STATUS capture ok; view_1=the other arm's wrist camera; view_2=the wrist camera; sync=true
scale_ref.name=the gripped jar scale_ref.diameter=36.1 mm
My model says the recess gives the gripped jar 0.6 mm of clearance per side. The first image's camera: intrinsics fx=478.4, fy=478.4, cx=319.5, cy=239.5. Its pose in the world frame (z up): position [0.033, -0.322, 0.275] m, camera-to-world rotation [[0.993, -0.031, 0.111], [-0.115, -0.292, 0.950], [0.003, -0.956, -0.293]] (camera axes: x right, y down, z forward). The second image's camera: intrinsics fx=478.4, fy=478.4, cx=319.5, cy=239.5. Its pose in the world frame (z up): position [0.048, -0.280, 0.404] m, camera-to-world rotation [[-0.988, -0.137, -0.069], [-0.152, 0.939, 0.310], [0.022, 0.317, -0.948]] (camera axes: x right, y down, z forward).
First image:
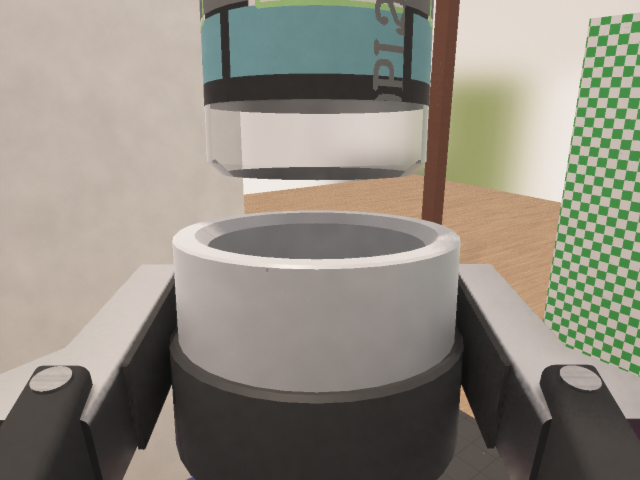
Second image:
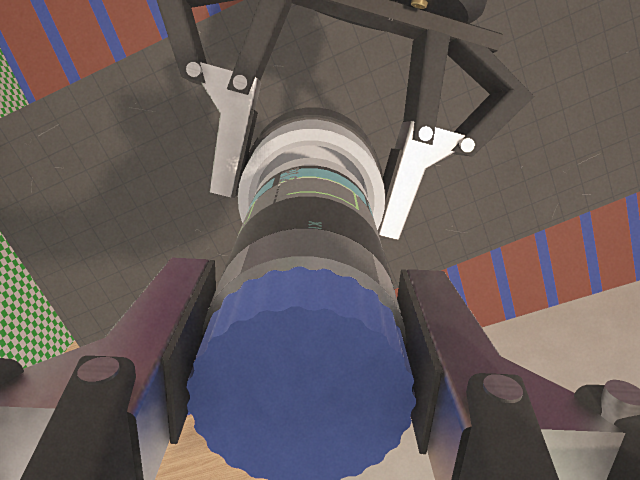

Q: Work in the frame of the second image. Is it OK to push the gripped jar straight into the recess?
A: Yes. It's lined up and straight, so guide it straight in.
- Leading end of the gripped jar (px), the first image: (316, 172)
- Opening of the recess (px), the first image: (316, 230)
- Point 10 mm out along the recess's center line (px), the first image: (316, 172)
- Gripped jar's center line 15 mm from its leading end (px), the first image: (316, 79)
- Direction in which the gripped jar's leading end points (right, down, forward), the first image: [0.00, 0.98, 0.21]
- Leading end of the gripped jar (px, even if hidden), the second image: (310, 214)
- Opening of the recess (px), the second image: (311, 203)
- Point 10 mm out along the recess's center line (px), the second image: (310, 214)
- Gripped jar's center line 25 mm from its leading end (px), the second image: (309, 247)
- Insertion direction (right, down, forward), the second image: [0.00, -0.40, 0.92]
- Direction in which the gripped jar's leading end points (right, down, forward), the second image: [0.00, -0.40, 0.92]
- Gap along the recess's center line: 10 mm
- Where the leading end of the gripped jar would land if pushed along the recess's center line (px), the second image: (311, 203)
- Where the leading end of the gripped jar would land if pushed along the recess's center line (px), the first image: (316, 230)
